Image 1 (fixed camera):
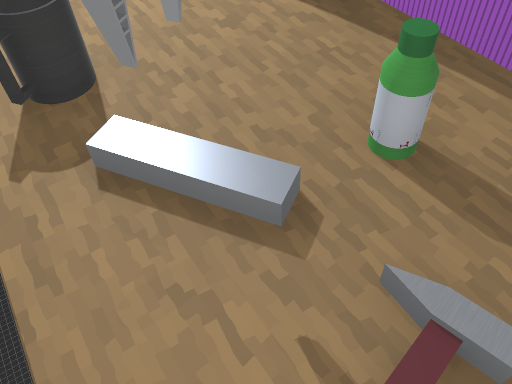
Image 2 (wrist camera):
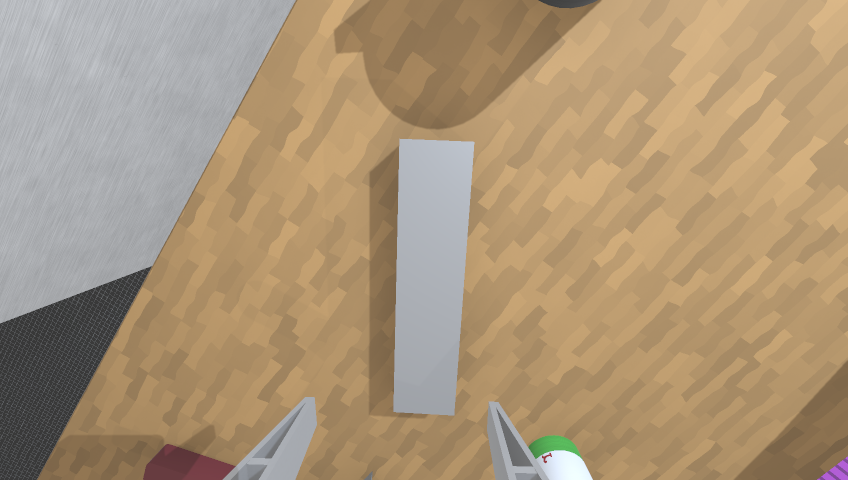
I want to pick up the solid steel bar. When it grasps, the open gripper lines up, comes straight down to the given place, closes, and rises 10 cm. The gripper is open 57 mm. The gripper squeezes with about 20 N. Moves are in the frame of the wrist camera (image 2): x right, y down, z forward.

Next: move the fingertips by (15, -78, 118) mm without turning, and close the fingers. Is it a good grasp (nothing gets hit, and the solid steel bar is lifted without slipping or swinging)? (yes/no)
no
